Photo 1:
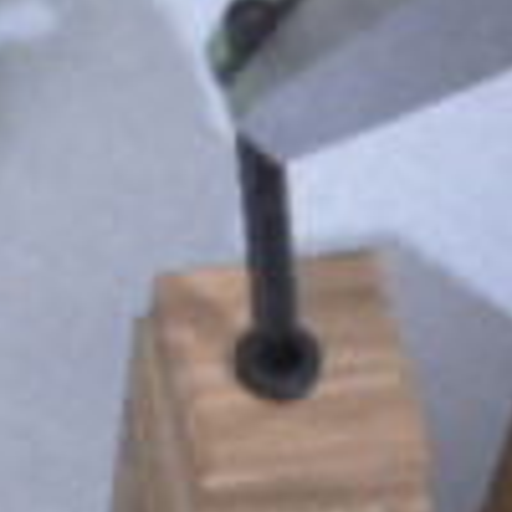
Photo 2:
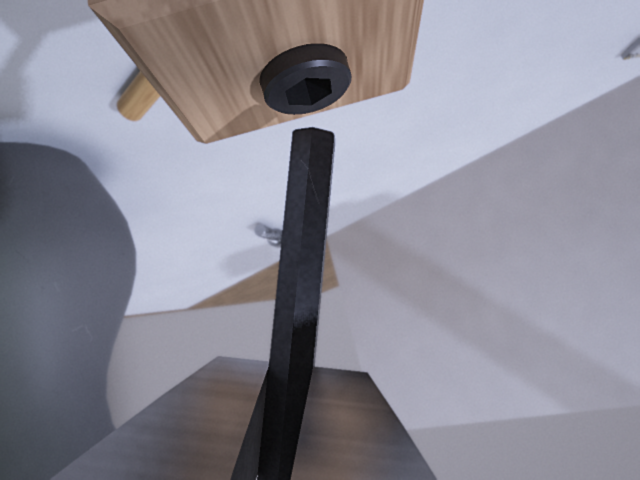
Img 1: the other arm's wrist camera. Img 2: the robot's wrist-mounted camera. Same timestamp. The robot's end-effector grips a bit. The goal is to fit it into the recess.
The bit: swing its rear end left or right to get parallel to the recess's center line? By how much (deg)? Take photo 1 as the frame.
right, 14 degrees
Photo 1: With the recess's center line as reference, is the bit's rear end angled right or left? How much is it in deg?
left, 14 degrees
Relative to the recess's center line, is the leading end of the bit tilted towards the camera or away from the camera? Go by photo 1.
towards
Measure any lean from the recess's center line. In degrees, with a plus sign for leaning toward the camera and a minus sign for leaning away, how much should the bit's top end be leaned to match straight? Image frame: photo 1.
+17°
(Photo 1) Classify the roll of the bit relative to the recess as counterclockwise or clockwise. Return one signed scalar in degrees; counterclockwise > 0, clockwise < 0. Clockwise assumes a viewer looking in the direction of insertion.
0
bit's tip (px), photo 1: [275, 326]
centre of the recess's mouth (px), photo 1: [279, 354]
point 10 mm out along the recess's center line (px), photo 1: [291, 295]
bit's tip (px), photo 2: [314, 133]
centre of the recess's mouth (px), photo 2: [309, 92]
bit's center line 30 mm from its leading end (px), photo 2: [285, 432]
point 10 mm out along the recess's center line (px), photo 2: [333, 179]
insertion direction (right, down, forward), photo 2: [-0.25, -0.94, 0.24]
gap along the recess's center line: 4.3 mm
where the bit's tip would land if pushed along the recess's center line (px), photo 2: [304, 97]
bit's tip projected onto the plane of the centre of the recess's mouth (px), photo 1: [270, 351]
